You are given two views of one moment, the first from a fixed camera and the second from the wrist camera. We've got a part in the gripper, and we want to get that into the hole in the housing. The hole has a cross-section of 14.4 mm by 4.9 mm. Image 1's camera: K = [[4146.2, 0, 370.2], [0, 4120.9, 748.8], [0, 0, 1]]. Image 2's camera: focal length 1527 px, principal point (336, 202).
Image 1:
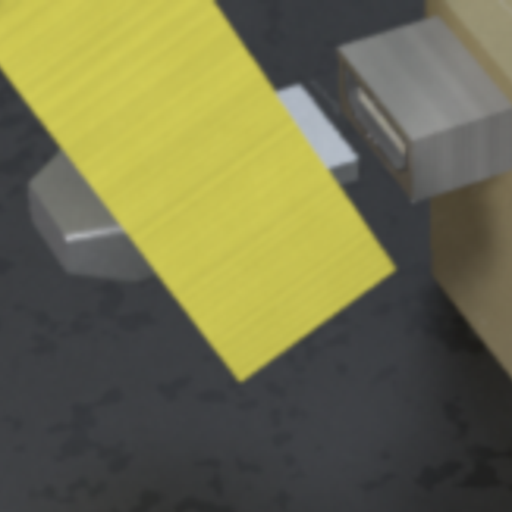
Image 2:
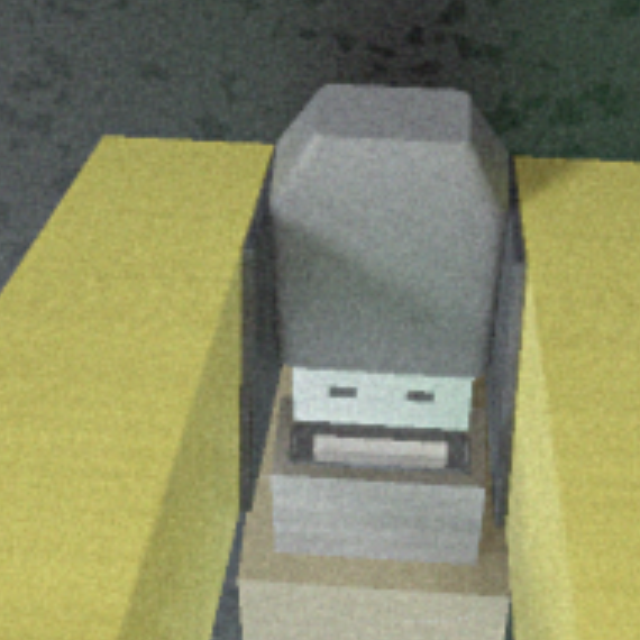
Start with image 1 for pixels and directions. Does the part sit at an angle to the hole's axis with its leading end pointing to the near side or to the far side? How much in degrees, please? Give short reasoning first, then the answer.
Leading end at (331, 137)
30 mm back along its center line: (67, 222)
If it were straight, that would be at (67, 223)
The difference has a component of 0.0 px to the far side
At about 2.48 px/mm, that's 0.0 / 2.48 = 0.0 mm
Its back end leans asin(0.0 / 30) = 0° that way
Final answer: 0°

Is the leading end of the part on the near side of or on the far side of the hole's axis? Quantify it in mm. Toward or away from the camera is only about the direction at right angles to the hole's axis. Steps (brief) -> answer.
Image 1: leading end at (331, 137), hole at (375, 124)
Image 2: leading end at (381, 404), hole at (380, 440)
Let g be the gap along the axis, d the offset away from image 1's camera, and s the offset downward in image 1
s ≈ -0.1 mm
In image 1 it looks 4.9 mm out along the axis: 0.94 g + 0.33 d = 4.9
In image 2 it looks 0.0 mm across the axis (right is positive): 0.77 d - 0.64 s = 0.0
Solving: g = 5.2 mm, d = -0.1 mm
Final answer: near side, 0.1 mm

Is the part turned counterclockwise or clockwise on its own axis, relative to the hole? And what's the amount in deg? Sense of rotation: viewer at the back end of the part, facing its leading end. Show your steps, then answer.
Across its leading end, its midline runs from (330, 120) to (331, 154)
Matched to the hole, that would run from (330, 120) to (331, 154)
So it's rolled about 0°
Final answer: 0°
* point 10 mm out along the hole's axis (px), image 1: (289, 152)
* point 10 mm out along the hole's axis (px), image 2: (383, 366)
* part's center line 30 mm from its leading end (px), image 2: (392, 136)
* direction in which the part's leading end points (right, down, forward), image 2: [0.00, 0.70, 0.71]
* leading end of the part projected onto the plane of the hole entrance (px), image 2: (380, 441)
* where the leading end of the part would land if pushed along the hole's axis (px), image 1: (375, 123)
